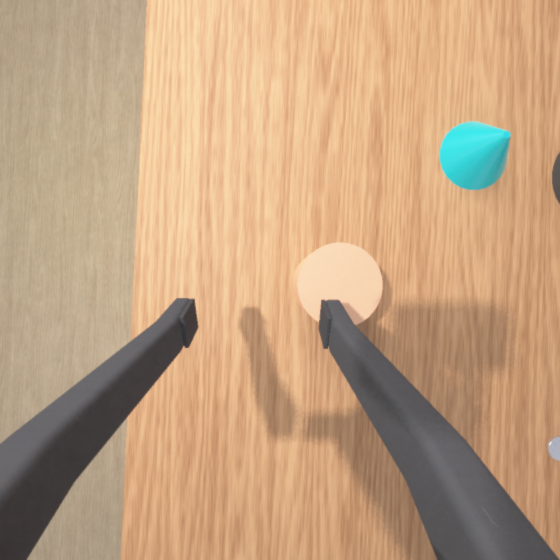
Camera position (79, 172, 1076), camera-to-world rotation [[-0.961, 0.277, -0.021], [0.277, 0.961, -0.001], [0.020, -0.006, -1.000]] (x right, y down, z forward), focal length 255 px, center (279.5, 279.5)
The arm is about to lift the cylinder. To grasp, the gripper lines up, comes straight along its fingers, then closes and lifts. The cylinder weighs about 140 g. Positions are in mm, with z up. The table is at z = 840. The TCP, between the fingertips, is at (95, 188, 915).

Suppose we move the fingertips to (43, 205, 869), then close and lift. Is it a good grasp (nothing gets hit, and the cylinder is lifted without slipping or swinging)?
Yes
